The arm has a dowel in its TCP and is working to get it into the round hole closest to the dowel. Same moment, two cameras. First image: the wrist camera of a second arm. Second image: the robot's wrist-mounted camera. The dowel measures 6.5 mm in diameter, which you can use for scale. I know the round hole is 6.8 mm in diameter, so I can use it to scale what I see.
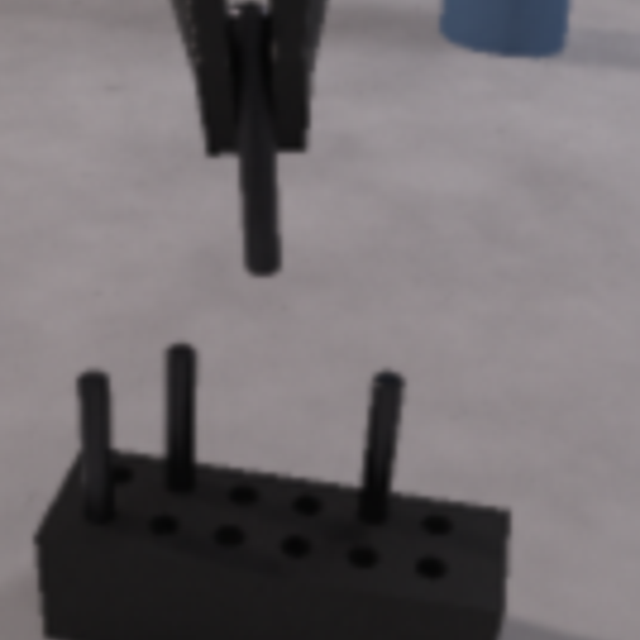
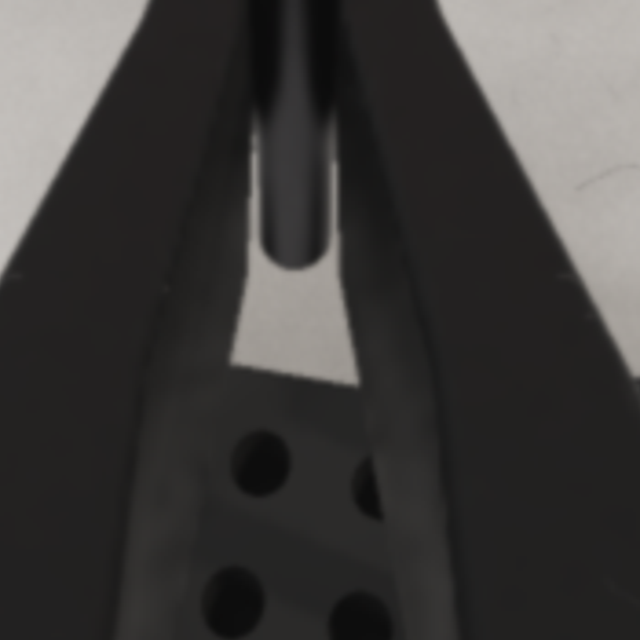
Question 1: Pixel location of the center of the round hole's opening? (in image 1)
(229,535)
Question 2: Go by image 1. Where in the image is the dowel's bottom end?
(263,270)
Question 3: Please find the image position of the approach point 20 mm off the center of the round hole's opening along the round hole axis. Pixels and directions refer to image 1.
(232,455)
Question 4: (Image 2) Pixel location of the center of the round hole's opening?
(382,486)
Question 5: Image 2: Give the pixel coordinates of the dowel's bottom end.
(295,237)
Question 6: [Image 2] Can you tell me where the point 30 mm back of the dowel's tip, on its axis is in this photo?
(294,60)
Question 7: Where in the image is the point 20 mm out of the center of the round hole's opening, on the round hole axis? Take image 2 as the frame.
(371,413)
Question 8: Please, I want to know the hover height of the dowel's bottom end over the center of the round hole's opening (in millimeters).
59.9 mm
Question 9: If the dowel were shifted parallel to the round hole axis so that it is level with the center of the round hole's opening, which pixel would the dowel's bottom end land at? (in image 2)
(342,487)
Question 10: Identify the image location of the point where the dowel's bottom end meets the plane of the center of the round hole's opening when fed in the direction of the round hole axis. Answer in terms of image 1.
(251,536)
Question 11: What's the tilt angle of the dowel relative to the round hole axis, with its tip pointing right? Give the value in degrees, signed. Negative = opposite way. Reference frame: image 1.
4.7
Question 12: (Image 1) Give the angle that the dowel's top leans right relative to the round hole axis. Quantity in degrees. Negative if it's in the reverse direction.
-4.7
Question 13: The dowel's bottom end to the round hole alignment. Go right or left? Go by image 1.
Left
